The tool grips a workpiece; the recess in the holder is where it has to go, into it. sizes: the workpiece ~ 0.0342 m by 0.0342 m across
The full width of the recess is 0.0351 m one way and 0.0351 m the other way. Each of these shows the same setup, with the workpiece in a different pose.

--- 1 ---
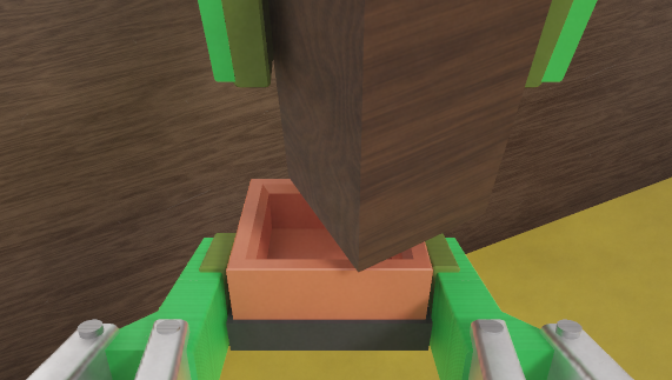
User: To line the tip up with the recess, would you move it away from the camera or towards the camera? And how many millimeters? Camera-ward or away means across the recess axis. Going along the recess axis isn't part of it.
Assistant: 4.9 mm away
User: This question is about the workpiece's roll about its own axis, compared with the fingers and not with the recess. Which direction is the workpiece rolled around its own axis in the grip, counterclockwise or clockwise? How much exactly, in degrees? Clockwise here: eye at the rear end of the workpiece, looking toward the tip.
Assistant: 29° counterclockwise
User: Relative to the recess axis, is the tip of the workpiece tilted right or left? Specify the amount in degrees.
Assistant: 1° right
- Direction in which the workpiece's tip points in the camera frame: [0.03, 0.57, 0.82]

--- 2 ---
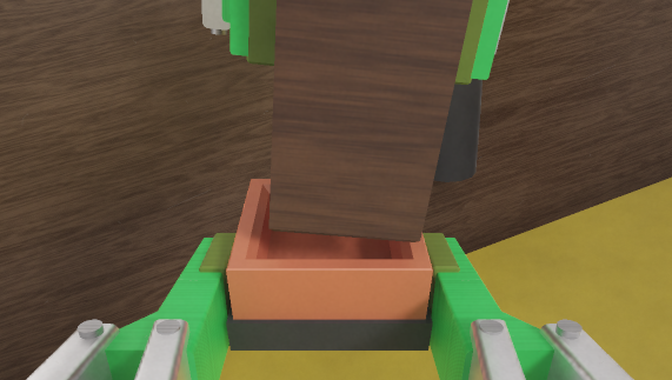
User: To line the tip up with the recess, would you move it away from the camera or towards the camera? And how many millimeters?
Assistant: 2.3 mm away
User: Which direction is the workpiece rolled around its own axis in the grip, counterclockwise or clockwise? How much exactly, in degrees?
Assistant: 0°
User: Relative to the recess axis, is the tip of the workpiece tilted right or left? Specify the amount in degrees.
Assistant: 5° left
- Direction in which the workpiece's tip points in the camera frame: [-0.09, 0.83, 0.55]

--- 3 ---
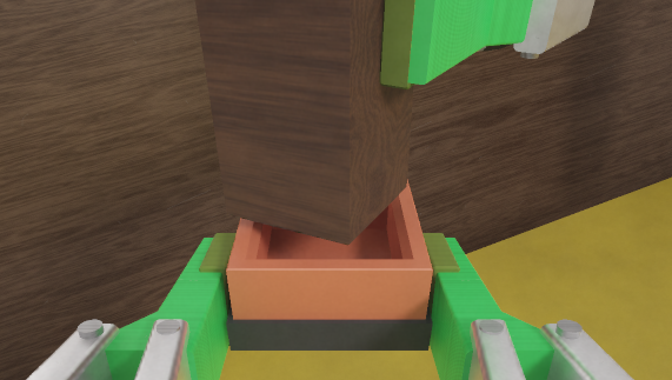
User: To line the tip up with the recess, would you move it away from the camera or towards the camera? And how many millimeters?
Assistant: 1.4 mm towards
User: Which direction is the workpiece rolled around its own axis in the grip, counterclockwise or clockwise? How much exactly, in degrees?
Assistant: 0°
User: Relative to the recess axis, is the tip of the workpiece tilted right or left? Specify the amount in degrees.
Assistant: 1° right
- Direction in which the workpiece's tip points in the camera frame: [0.02, 0.82, 0.57]

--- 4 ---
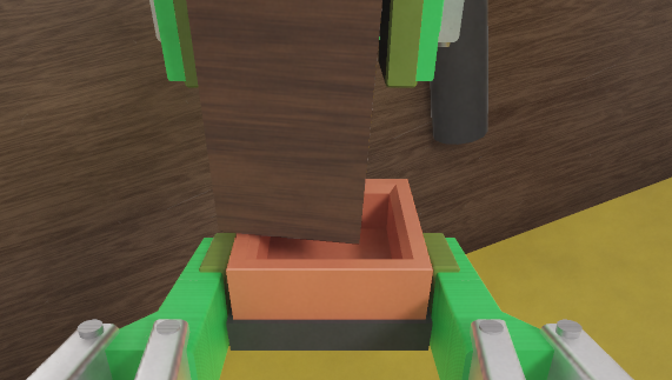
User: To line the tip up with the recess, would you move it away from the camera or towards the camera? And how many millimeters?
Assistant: 4.6 mm towards
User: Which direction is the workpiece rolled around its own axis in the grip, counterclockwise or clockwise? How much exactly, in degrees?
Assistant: 6° clockwise
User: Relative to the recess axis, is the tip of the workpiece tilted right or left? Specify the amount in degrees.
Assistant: 2° left
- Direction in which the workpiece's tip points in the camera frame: [-0.03, 0.73, 0.68]

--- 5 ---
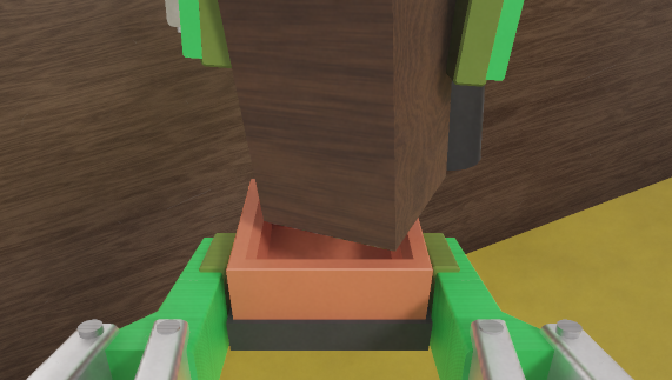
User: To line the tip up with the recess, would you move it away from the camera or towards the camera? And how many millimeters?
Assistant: 2.2 mm away
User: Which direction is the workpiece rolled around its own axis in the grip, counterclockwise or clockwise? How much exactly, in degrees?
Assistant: 28° clockwise
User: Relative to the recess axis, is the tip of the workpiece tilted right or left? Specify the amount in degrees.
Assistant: 5° right
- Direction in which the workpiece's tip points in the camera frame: [0.09, 0.76, 0.64]

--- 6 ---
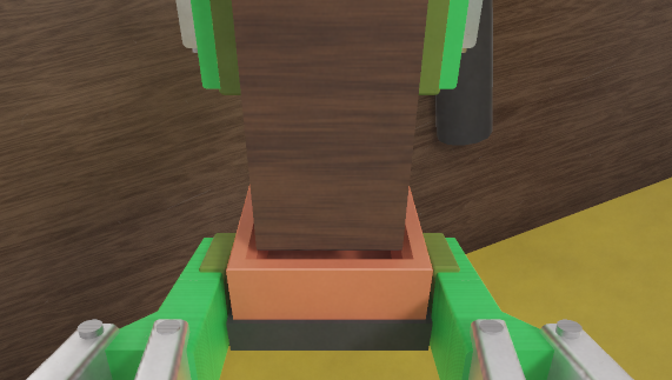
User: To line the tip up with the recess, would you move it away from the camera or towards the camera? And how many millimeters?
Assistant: 0.0 mm
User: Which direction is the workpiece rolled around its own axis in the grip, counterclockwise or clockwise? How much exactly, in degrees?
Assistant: 0°
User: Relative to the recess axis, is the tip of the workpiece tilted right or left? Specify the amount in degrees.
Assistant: 0°
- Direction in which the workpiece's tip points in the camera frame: [0.00, 0.80, 0.60]
